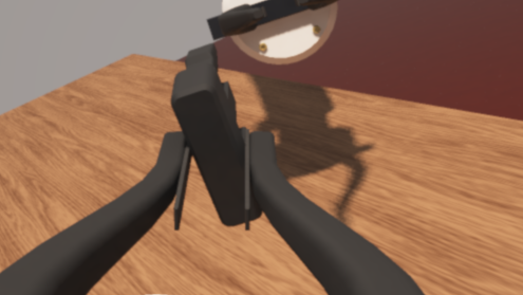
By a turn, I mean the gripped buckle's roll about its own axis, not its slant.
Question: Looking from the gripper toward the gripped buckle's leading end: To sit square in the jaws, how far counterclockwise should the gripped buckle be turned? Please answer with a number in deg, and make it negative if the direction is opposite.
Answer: -18.9

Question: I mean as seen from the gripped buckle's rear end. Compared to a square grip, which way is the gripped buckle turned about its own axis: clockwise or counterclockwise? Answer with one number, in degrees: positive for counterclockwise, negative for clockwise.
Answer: +18.9

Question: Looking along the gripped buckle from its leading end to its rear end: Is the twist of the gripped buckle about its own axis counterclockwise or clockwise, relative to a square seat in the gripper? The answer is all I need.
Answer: Clockwise
